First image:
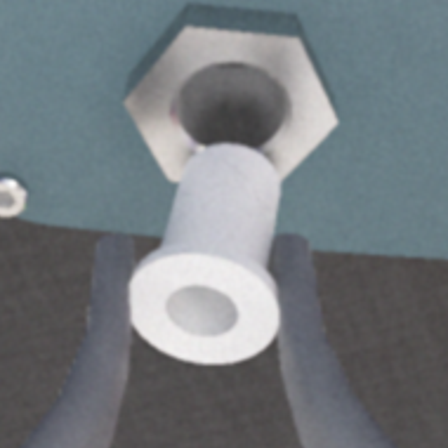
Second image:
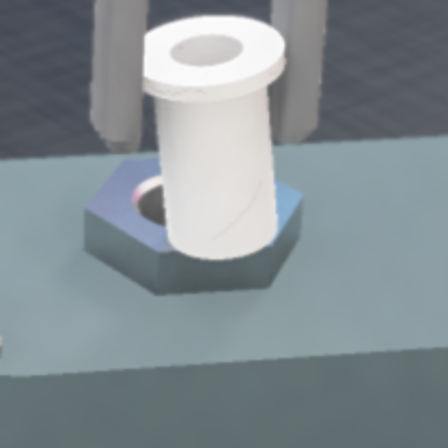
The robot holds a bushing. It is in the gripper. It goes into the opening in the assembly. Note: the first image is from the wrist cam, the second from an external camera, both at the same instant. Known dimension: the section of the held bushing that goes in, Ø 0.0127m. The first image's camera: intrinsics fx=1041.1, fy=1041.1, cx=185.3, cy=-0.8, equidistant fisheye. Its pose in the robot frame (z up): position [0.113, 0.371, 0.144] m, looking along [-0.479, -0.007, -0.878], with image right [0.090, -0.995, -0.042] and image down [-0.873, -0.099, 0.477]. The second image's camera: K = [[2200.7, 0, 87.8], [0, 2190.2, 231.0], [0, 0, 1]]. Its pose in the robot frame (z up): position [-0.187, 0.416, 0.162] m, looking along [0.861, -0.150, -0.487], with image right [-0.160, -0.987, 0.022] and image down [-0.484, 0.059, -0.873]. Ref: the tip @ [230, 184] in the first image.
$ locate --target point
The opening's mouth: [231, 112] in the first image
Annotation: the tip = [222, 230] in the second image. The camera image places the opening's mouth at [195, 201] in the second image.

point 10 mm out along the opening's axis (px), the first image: [230, 161]
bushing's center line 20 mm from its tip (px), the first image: [206, 290]
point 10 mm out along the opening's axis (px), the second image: [198, 126]
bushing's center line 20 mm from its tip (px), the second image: [209, 77]
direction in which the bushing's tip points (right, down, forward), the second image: [0.11, 0.86, 0.51]
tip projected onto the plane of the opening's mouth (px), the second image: [221, 241]
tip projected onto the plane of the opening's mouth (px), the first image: [230, 177]

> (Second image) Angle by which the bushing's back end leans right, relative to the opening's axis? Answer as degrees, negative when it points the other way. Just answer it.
-7

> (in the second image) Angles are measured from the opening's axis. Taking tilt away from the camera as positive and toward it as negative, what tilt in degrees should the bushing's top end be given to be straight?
+2°

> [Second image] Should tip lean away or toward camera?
toward

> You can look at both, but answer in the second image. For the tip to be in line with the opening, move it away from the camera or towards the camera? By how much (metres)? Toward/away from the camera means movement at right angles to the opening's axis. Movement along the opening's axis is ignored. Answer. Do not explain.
away, 0.0095 m

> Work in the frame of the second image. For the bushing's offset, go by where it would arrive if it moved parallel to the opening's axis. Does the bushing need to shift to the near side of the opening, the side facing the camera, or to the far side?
far
